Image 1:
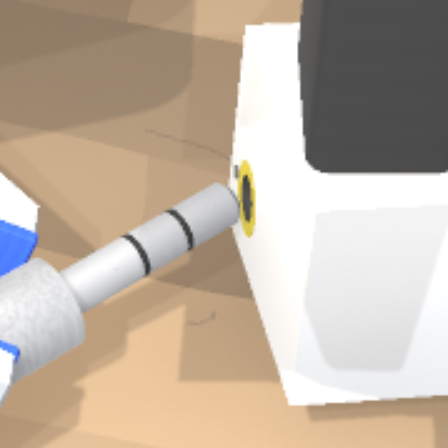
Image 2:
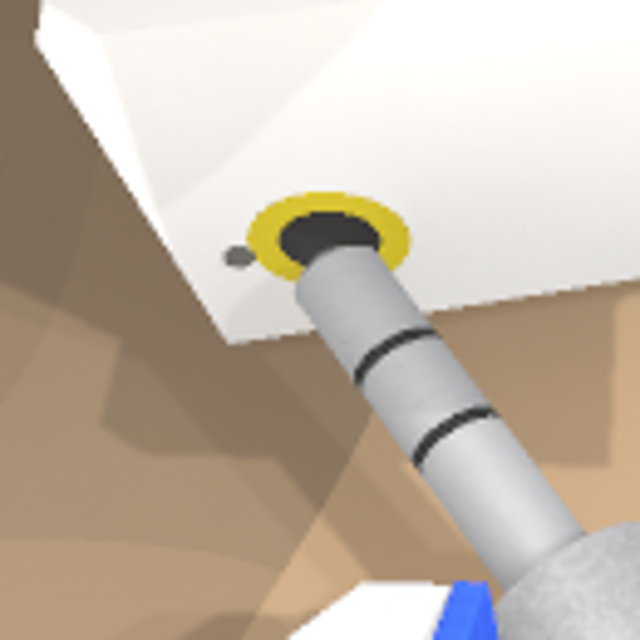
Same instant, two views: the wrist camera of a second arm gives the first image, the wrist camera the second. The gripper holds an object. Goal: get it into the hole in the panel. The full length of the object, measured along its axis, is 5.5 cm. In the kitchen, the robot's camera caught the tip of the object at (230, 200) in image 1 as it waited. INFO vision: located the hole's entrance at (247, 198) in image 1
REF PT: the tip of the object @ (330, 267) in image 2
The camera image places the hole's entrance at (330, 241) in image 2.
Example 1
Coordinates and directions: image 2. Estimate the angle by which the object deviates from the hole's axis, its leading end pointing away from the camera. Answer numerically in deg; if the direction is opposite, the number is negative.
-1

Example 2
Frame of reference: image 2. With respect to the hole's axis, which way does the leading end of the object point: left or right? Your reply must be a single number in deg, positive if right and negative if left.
-29

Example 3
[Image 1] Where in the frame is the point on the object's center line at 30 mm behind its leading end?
(56, 301)

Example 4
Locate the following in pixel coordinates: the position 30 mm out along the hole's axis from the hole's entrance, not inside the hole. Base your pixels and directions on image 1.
(33, 210)

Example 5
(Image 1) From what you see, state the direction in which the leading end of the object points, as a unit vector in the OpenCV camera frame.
[0.80, -0.44, 0.41]

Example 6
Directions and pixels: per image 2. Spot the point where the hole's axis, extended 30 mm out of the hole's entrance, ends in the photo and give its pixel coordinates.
(324, 617)

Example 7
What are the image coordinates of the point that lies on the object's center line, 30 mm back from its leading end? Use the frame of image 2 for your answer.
(565, 588)

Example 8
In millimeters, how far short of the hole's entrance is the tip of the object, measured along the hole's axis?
2.3 mm

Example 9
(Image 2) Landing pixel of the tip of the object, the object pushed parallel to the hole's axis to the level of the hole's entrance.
(330, 242)

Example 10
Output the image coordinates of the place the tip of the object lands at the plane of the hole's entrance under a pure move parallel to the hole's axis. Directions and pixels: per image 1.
(246, 199)

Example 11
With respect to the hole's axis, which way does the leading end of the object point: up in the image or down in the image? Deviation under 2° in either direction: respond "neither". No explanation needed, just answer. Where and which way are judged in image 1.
Up

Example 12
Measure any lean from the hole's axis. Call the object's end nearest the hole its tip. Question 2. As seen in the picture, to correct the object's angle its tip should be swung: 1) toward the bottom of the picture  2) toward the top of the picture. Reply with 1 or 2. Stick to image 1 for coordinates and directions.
1
